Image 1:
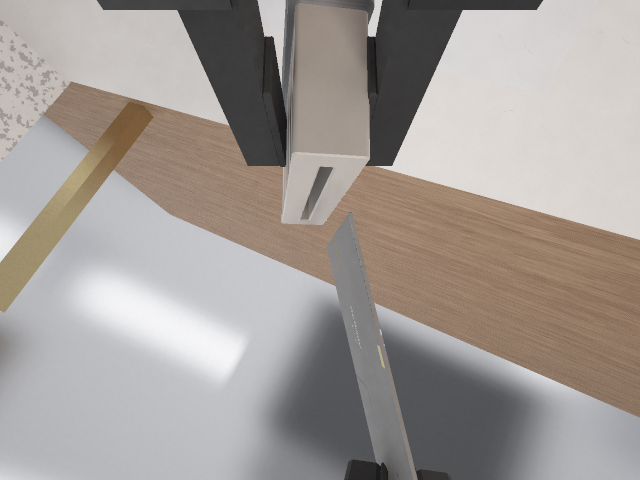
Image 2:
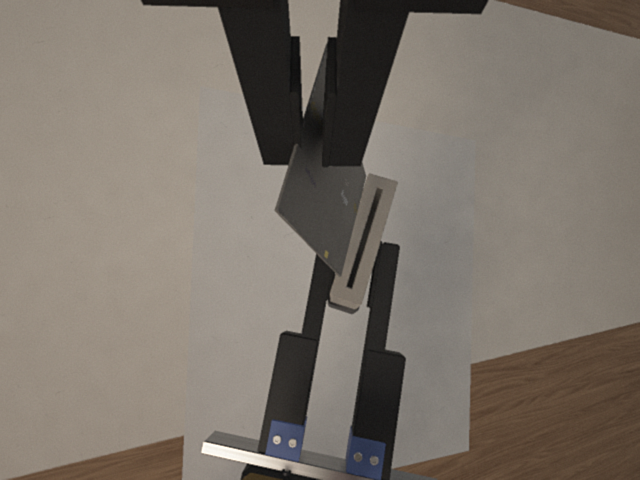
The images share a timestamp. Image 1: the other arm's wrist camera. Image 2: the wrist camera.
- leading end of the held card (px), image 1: (336, 232)
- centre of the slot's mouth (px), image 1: (312, 200)
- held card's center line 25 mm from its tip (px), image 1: (355, 314)
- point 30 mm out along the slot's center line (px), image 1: (311, 301)
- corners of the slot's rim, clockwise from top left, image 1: (320, 167), (334, 168), (308, 220), (300, 220)
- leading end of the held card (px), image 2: (353, 224)
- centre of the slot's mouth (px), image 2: (365, 236)
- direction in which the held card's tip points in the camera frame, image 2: [0.25, 0.30, 0.92]
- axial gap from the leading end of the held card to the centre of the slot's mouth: 9.4 mm
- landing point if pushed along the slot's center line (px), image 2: (352, 230)
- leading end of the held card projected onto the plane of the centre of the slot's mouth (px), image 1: (336, 203)
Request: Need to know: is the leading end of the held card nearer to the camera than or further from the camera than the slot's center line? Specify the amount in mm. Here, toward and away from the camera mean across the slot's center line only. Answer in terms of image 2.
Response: 1.2 mm further
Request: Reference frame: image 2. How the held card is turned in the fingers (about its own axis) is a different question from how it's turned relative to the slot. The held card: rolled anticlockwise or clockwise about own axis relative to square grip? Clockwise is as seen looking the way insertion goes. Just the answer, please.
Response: clockwise
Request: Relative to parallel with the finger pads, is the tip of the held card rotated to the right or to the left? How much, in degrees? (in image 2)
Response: 16° right
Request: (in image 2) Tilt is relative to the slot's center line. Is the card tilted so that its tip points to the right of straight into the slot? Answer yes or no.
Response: yes
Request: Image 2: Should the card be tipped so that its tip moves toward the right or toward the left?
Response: Its tip should move toward the left.
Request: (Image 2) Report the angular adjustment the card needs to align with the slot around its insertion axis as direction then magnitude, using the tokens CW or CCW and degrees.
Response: CW 3
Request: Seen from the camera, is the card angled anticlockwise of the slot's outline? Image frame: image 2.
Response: Yes
